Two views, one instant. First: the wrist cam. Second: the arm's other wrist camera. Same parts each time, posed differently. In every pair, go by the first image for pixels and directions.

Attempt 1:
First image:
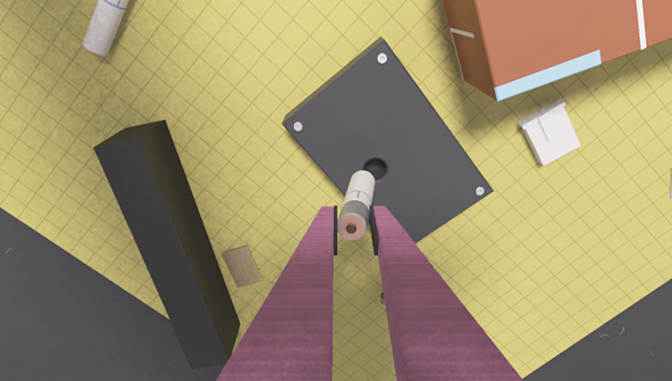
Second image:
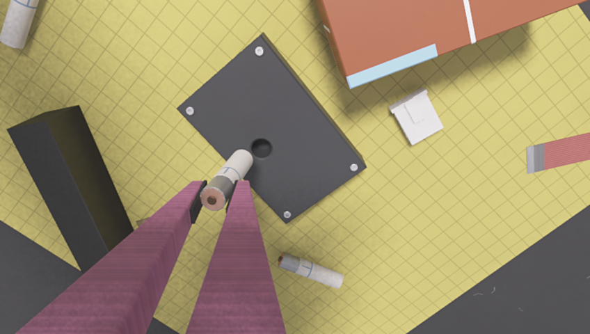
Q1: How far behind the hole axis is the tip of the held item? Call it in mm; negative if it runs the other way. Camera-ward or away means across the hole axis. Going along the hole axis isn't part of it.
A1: -4.1
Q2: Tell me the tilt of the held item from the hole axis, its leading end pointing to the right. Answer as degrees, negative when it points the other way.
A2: 8
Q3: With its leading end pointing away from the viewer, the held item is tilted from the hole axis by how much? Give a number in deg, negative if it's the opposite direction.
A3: 3

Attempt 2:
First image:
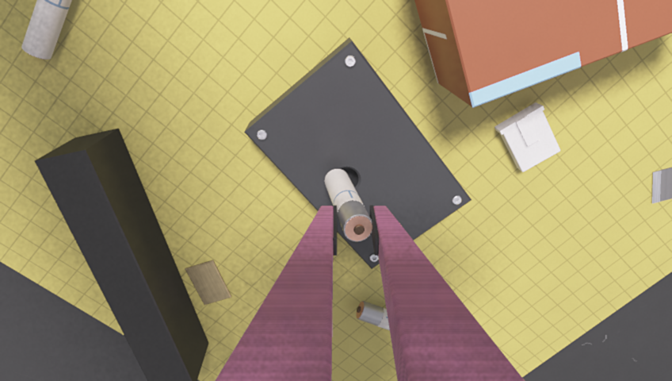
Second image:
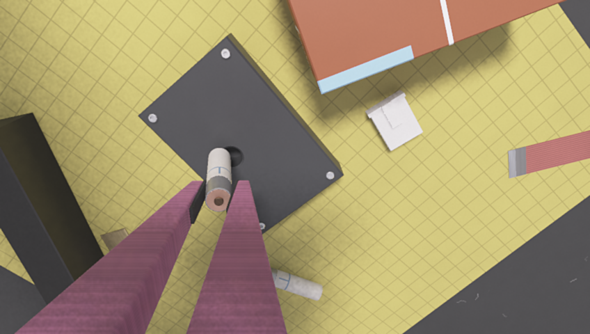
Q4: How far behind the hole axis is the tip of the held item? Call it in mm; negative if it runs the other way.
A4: -3.7
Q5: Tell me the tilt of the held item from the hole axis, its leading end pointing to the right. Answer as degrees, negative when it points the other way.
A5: -7
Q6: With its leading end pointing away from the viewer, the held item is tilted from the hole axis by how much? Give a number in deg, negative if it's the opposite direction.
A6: -1

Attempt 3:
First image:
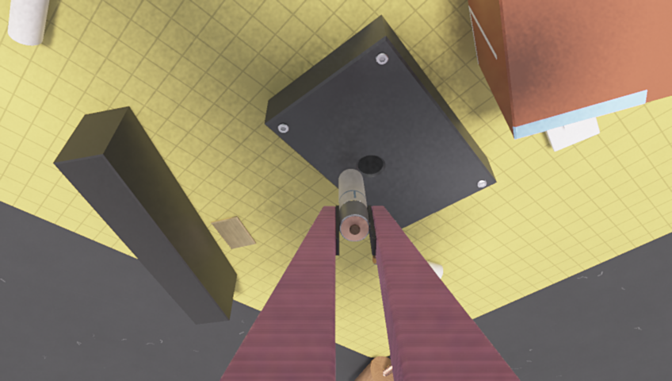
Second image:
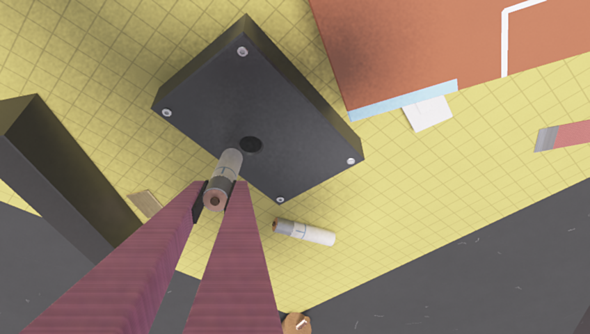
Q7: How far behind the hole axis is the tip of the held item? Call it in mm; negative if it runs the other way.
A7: 1.8
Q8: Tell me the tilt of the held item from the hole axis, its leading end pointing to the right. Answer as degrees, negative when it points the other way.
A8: -1
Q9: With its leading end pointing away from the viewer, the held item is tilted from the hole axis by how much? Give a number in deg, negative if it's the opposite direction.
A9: 22
